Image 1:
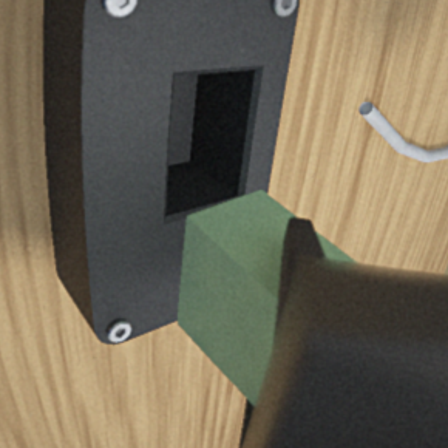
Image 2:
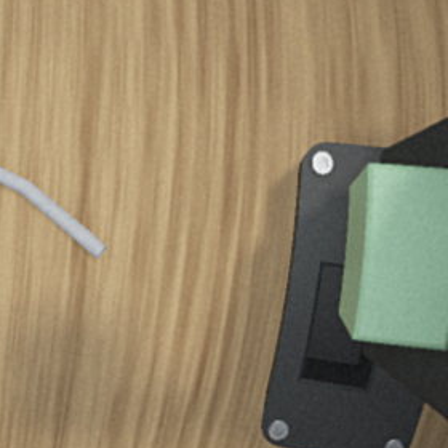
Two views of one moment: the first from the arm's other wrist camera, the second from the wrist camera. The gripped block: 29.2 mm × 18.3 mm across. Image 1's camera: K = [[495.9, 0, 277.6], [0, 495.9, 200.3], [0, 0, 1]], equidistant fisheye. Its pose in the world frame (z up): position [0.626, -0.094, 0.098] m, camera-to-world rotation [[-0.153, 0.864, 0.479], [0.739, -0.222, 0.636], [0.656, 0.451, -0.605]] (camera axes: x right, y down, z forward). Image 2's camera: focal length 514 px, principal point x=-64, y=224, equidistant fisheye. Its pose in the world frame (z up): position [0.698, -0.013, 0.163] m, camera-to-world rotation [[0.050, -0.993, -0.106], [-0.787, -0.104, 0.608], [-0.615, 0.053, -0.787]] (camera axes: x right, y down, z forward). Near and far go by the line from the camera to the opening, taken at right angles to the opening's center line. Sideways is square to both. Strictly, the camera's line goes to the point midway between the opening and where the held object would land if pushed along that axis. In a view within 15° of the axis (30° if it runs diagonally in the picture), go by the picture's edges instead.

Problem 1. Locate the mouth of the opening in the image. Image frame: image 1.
x=212, y=145
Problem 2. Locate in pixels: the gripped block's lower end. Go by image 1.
x=214, y=257
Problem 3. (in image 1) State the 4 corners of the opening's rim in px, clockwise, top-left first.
x=177, y=77, x=258, y=70, x=240, y=198, x=168, y=219
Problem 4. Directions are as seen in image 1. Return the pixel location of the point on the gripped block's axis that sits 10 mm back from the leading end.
x=246, y=286
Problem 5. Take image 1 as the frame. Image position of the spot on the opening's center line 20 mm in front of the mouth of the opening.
x=276, y=187
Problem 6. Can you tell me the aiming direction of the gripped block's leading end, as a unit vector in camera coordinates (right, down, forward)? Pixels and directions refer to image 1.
[-0.68, -0.51, 0.53]
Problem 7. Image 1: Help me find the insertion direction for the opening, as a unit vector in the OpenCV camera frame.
[-0.66, -0.45, 0.60]
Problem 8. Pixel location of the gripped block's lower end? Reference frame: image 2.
x=381, y=253
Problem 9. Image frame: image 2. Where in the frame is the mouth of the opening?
x=347, y=329
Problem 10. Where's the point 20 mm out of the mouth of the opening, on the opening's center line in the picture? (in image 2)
x=357, y=351
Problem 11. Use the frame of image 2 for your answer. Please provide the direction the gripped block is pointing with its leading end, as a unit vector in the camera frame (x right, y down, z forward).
[0.65, 0.04, 0.76]
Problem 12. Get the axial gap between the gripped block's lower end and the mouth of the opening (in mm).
9.4
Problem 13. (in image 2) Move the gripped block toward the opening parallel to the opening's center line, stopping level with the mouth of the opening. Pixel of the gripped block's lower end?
x=374, y=249
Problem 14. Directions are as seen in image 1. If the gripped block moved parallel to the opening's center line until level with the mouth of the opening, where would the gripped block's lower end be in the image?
x=190, y=234
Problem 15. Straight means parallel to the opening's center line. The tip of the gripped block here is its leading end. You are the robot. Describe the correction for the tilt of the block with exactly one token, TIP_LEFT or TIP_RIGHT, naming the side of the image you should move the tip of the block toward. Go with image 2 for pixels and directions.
TIP_LEFT
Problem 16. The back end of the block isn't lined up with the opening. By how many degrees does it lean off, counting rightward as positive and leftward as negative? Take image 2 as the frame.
-2.6°
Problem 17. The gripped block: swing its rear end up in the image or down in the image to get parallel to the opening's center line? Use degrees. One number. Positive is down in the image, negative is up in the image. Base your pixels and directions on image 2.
5.1
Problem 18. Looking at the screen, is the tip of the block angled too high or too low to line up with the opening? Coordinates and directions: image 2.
Too low
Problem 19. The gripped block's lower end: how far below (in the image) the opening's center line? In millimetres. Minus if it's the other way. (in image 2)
-20.5
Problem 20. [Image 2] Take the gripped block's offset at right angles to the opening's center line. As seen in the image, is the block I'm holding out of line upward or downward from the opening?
upward
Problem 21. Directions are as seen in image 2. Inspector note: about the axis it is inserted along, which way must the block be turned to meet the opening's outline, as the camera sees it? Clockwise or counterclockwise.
clockwise
